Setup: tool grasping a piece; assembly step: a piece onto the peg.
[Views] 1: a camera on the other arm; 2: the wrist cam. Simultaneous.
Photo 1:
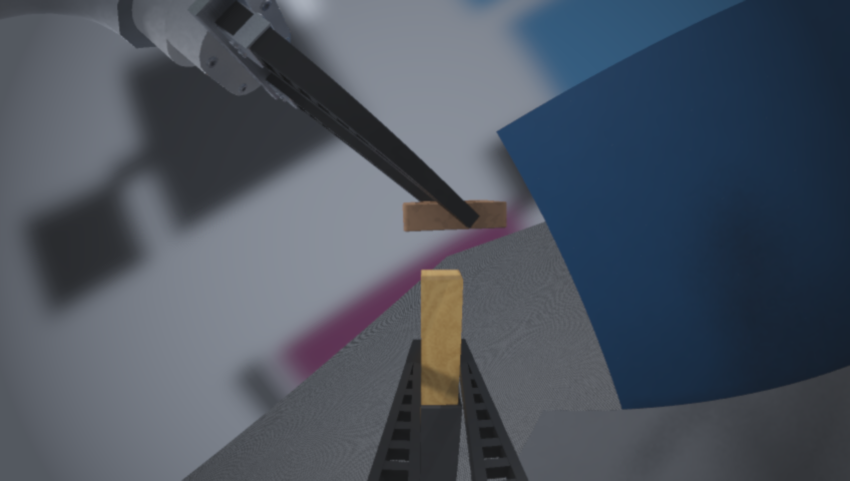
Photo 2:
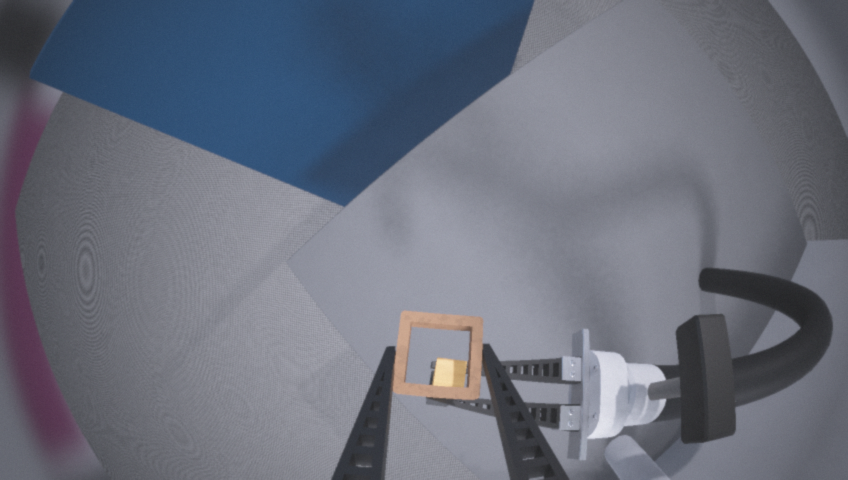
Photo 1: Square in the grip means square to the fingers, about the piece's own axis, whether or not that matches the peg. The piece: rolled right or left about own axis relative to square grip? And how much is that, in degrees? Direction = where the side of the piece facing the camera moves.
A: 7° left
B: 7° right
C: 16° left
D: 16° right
A
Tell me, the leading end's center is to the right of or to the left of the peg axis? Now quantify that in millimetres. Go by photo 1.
Right, 3 mm
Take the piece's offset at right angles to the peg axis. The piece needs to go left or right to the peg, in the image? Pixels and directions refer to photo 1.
Left
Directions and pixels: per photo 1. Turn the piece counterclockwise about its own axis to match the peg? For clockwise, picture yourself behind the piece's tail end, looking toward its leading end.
No
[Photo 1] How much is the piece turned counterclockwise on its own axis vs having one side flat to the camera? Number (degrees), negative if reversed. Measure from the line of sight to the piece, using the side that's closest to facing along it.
7
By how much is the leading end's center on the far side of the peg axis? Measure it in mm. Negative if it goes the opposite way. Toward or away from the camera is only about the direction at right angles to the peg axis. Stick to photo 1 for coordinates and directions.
8
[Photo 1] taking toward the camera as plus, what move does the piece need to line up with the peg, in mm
+8 mm
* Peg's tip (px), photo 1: (441, 274)
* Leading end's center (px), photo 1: (450, 224)
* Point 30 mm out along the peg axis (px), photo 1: (441, 196)
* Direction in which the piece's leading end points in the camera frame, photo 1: [0.04, 0.99, 0.14]
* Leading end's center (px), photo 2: (438, 357)
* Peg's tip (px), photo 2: (450, 373)
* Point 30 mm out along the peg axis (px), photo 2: (456, 363)
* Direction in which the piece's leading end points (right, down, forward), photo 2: [0.00, 0.50, 0.87]
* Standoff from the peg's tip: 19 mm
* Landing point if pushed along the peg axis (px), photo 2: (436, 364)
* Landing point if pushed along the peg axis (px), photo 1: (449, 269)
